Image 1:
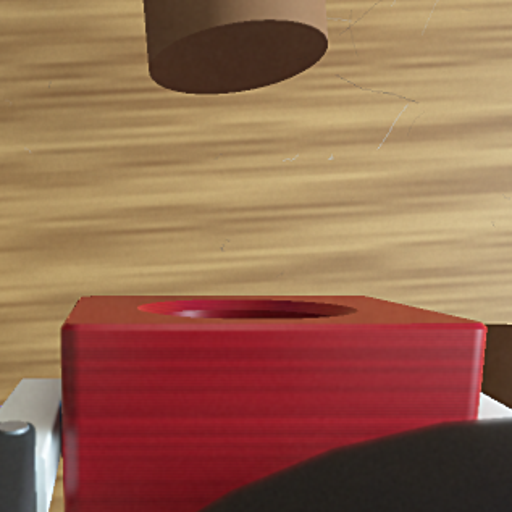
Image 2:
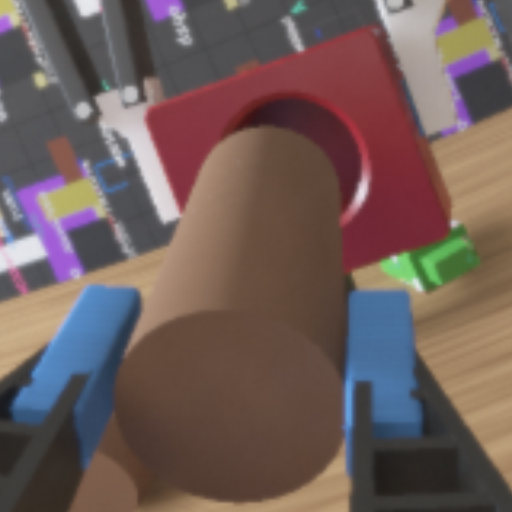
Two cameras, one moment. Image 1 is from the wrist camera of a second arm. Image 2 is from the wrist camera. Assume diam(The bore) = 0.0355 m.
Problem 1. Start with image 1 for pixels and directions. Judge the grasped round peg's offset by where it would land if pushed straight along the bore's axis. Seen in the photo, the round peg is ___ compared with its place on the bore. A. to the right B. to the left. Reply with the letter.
B

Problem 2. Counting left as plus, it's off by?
2.7 mm

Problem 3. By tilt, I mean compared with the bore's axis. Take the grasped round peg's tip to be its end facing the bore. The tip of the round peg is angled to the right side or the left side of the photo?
It is angled to the right side.

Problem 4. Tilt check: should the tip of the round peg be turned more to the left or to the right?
left

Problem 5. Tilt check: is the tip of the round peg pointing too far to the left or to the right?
right

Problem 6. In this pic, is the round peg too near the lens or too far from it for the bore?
Too near

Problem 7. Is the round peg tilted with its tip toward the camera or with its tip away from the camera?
It's tilted 8° with its tip toward the camera.

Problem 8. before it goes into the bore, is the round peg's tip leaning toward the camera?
yes
